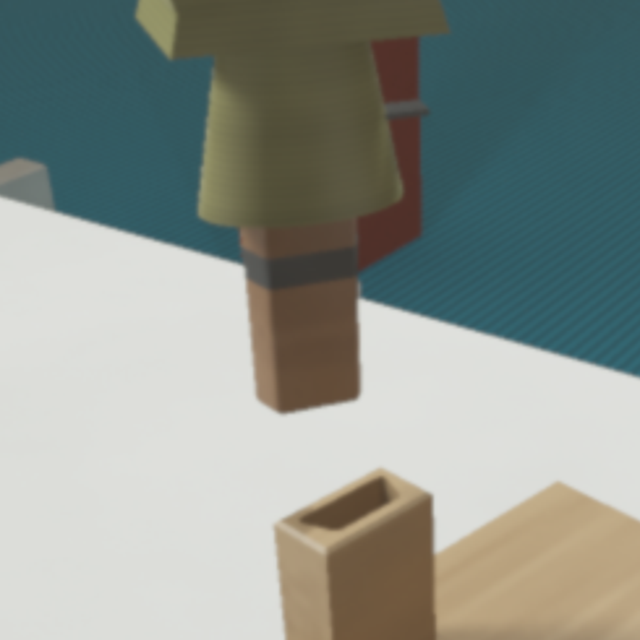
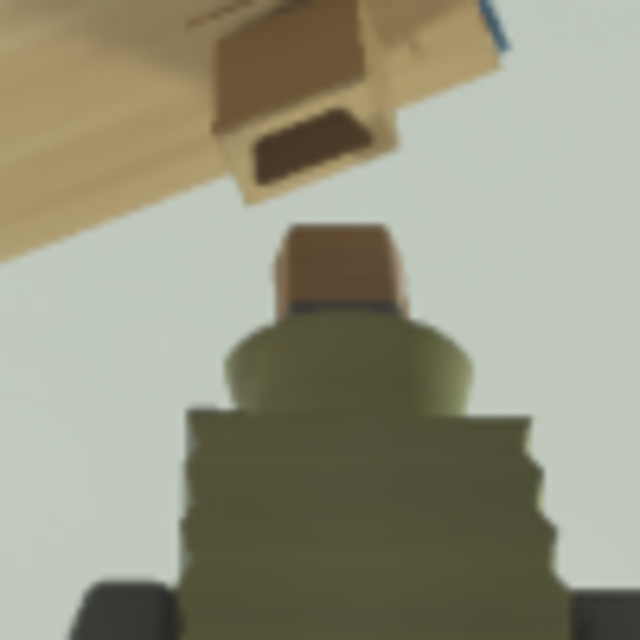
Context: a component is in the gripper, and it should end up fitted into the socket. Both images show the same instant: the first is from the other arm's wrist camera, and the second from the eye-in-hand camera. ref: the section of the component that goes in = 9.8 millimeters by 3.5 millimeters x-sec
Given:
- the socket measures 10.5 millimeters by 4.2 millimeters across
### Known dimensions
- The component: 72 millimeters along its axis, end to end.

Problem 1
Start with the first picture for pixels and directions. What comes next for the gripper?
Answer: Twist the component 23° anticlockwise, as seen from its tail end. Move the component 3.0 mm to the right and 2.5 mm nearer to the camera. Then slide it straight in.
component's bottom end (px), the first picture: (314, 399)
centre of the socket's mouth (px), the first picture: (354, 505)
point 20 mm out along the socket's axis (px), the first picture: (343, 302)
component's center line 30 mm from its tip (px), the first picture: (293, 47)
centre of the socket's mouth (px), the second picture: (306, 144)
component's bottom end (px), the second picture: (338, 243)
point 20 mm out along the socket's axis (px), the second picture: (314, 274)
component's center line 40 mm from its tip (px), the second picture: (364, 586)
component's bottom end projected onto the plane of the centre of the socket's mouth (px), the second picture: (332, 182)
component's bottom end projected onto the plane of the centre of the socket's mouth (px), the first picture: (321, 492)
